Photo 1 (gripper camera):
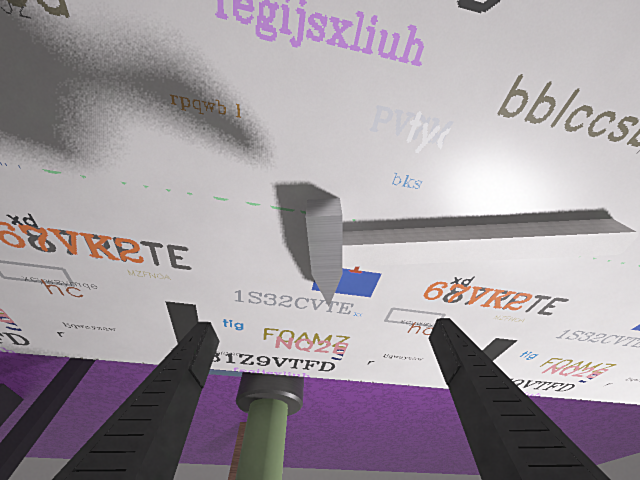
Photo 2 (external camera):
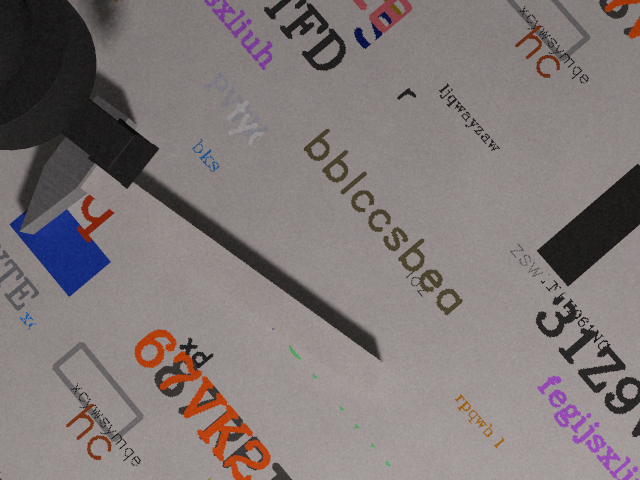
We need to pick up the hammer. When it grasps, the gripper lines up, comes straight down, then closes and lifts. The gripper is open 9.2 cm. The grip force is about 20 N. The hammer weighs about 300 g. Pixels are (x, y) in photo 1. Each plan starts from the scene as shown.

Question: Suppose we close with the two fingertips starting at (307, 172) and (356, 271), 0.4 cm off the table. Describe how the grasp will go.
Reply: It's held firmly, and lifts cleanly.

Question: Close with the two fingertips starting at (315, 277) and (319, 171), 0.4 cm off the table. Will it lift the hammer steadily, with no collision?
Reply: No

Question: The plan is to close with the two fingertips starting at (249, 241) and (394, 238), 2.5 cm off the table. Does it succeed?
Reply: No.

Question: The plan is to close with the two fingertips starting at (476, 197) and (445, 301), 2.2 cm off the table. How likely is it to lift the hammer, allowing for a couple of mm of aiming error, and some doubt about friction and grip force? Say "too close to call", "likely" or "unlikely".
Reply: unlikely

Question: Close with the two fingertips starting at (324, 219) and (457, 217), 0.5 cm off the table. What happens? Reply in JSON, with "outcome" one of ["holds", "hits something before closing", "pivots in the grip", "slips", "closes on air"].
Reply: {"outcome": "hits something before closing"}
